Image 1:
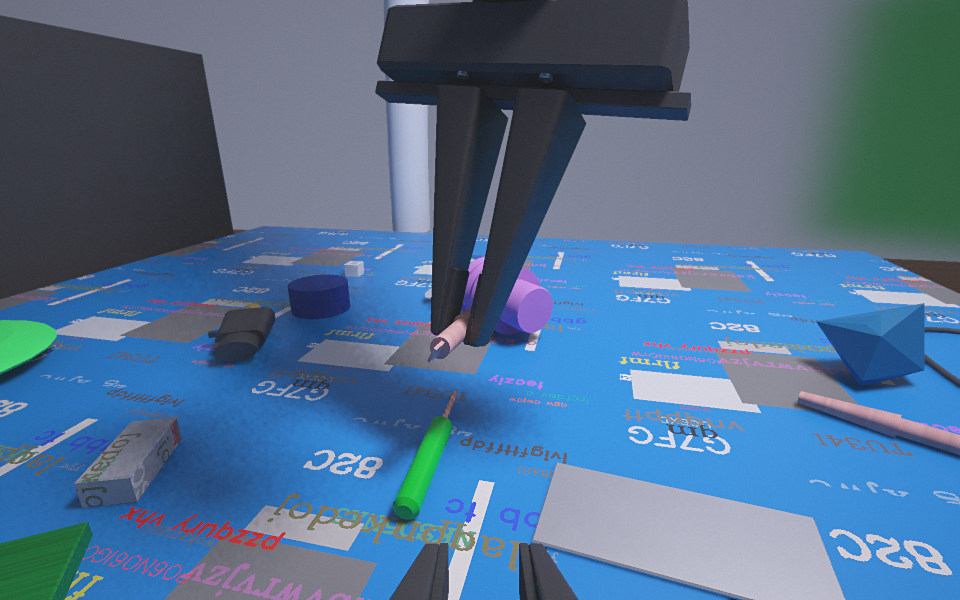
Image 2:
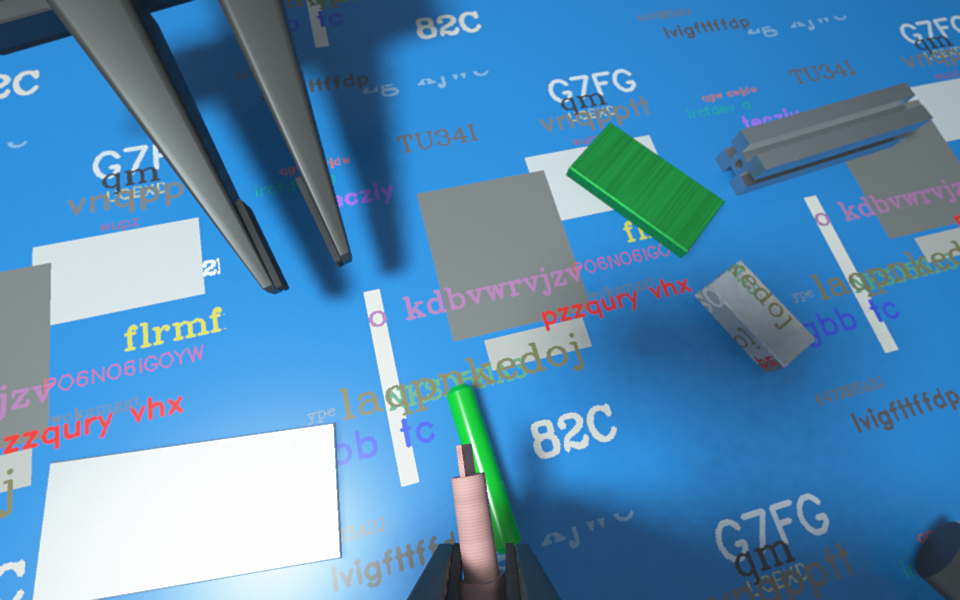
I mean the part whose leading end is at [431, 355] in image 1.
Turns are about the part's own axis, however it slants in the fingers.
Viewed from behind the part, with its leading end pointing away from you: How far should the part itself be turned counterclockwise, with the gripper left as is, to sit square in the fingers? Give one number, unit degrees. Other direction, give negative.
-22.0

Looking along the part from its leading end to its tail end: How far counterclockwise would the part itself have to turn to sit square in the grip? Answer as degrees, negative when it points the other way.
+22.0

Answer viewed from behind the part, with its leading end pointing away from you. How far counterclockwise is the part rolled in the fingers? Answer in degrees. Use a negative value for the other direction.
+22.0

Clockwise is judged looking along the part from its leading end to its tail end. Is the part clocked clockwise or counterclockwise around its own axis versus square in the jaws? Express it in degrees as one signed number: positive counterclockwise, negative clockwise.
-22.0
